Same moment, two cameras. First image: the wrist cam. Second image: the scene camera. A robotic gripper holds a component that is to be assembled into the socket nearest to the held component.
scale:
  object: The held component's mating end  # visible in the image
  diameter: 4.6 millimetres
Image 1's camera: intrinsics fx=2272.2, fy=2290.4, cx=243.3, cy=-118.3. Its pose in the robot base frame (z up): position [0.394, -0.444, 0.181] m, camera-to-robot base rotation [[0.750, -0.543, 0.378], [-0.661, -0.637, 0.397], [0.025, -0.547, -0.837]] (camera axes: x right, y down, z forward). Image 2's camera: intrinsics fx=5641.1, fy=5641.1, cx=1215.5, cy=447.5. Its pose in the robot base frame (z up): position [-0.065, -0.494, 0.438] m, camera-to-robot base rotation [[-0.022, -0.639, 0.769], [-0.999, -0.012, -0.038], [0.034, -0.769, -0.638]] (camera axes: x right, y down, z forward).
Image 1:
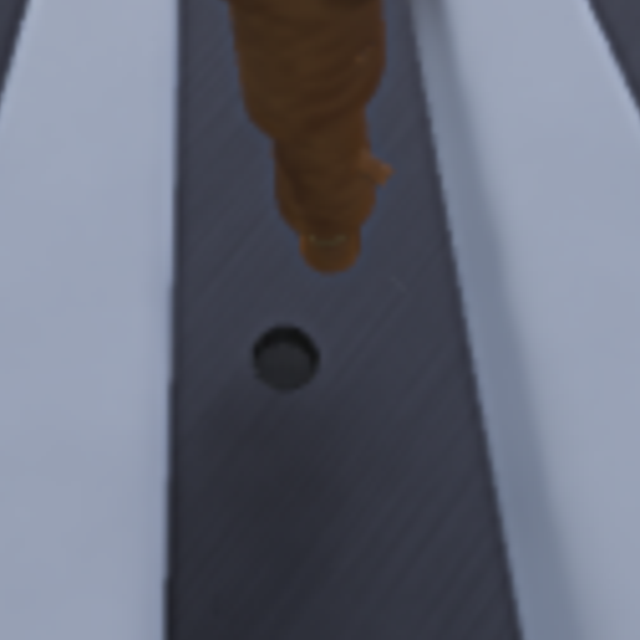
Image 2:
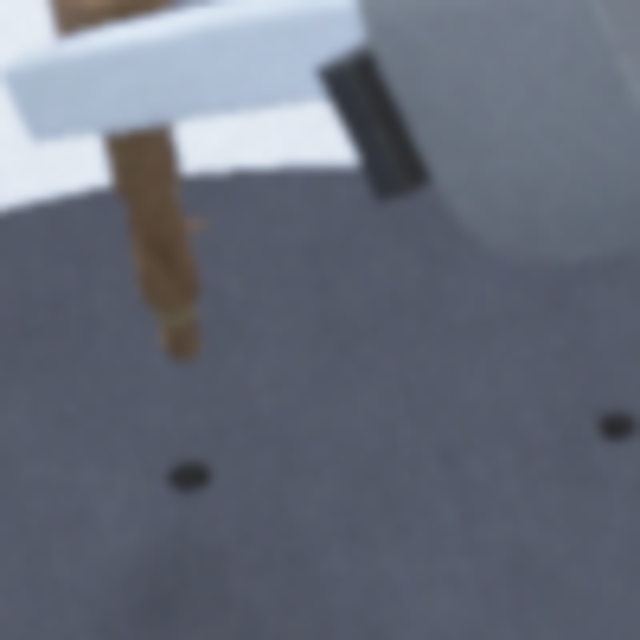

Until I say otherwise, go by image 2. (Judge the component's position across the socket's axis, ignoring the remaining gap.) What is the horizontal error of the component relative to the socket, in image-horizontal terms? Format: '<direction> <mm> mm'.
right 0.9 mm

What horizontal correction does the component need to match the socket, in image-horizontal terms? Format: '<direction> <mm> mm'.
left 0.9 mm

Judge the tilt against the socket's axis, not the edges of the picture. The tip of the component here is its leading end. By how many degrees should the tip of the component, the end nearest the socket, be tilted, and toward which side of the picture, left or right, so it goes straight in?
4° to the left

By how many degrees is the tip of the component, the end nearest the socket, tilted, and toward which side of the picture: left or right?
4° to the right

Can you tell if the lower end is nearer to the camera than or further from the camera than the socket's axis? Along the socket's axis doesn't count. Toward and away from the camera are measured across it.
further

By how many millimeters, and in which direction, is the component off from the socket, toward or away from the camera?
3.4 mm away from the camera

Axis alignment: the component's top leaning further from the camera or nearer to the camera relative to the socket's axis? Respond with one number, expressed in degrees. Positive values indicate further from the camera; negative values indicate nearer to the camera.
-3

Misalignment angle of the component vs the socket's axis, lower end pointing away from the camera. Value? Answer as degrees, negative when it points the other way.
3
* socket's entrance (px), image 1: (284, 357)
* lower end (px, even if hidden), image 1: (330, 250)
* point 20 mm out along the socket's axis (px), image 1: (296, 253)
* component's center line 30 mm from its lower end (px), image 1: (312, 52)
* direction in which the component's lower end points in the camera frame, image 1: [0.07, 0.55, 0.83]
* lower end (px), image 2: (184, 352)
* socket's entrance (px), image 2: (189, 476)
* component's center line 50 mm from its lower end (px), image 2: (113, 18)
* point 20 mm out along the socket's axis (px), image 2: (175, 343)
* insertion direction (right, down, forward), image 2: [-0.03, 0.77, 0.64]
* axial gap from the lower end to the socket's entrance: 15.8 mm
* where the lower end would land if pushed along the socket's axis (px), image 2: (195, 457)
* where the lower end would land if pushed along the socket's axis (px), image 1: (319, 333)
